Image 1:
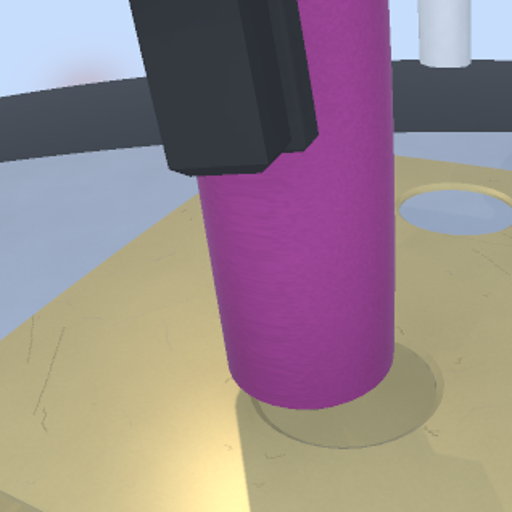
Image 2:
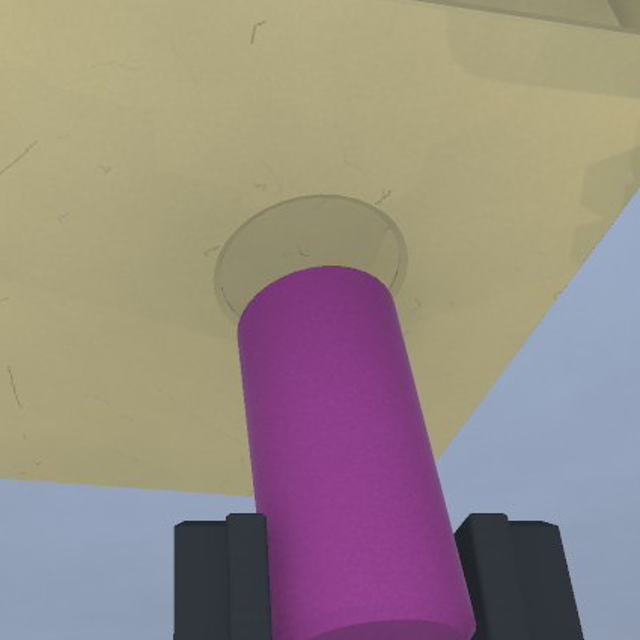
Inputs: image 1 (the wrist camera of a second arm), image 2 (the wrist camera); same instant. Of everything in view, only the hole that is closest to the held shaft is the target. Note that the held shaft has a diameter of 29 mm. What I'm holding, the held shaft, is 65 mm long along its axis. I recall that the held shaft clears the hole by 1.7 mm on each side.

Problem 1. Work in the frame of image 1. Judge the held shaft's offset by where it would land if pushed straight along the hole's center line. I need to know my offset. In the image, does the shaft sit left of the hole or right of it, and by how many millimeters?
Left of it, 6.2 mm
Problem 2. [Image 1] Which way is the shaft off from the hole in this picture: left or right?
left
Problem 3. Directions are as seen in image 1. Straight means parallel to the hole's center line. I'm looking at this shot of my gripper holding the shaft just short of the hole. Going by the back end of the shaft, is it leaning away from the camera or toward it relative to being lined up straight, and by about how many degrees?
Toward the camera, 3°
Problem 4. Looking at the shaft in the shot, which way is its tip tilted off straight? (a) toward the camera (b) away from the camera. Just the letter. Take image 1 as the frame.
b
